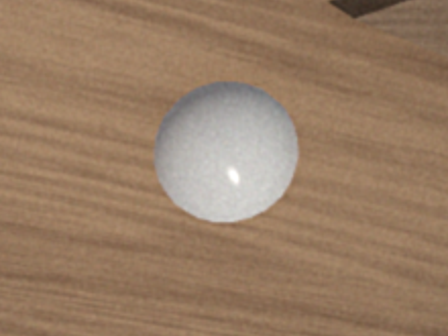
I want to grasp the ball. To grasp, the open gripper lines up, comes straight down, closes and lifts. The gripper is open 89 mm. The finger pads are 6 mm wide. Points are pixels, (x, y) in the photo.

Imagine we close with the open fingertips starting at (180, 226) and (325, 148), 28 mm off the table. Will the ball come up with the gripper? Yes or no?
No
